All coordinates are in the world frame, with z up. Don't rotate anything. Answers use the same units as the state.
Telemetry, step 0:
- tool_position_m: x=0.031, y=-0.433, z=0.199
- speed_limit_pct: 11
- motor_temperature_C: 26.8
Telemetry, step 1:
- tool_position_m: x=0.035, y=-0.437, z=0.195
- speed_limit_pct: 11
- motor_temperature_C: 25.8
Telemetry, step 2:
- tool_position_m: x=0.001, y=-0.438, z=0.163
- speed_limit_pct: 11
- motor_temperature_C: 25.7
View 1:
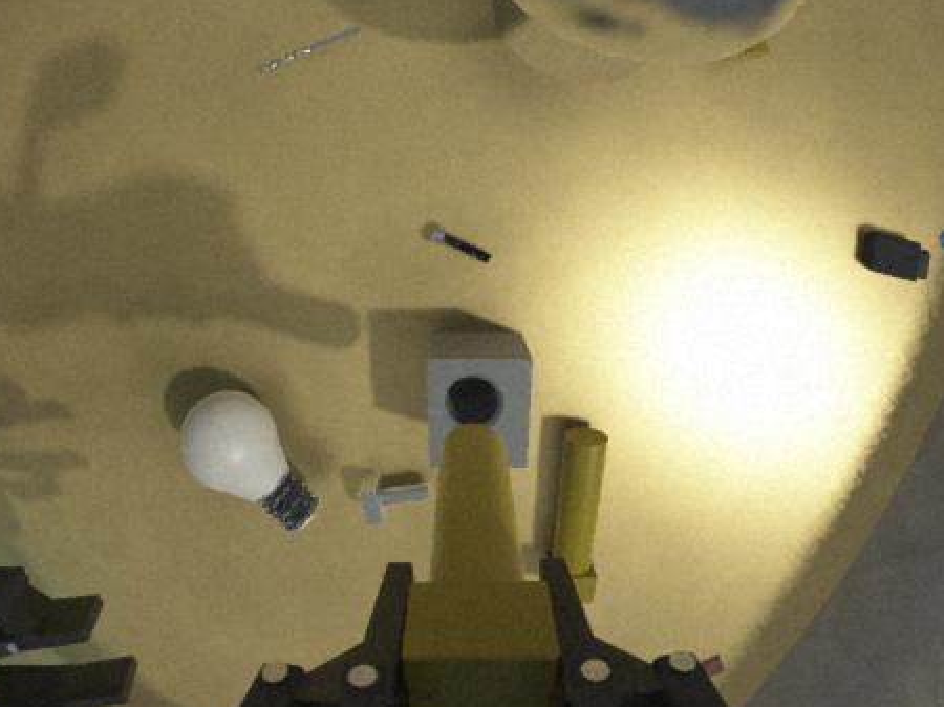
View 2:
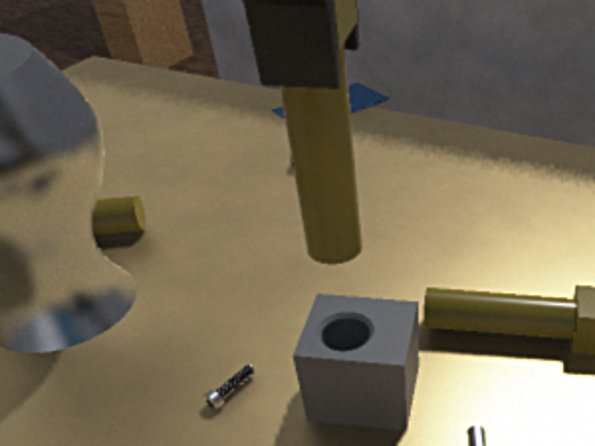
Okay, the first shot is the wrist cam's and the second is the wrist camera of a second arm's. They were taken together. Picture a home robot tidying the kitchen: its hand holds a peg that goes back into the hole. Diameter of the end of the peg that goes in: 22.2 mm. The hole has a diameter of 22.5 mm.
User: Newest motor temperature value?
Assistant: 25.7 C
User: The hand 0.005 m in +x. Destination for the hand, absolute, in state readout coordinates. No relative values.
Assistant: x=0.006, y=-0.438, z=0.163
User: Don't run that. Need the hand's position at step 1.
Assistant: x=0.035, y=-0.437, z=0.195
